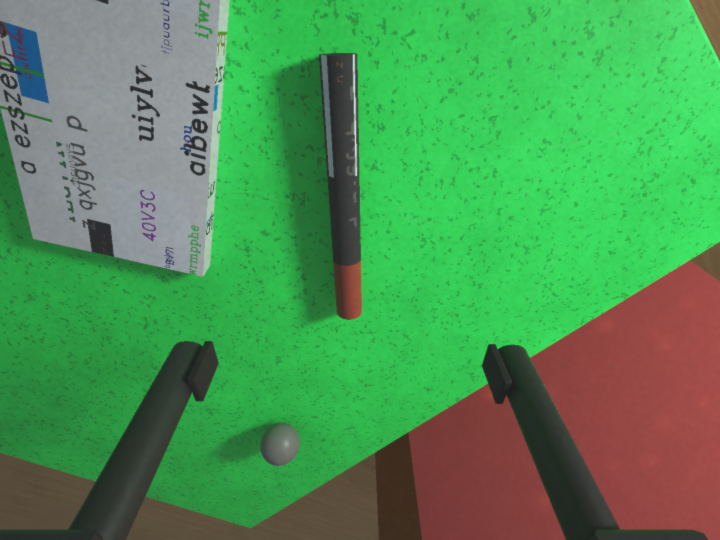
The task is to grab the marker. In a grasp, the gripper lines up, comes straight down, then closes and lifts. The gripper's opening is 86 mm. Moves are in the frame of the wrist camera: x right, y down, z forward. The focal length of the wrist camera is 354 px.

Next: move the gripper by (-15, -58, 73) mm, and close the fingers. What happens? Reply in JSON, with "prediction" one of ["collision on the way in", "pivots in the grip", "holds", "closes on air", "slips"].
{"prediction": "holds"}
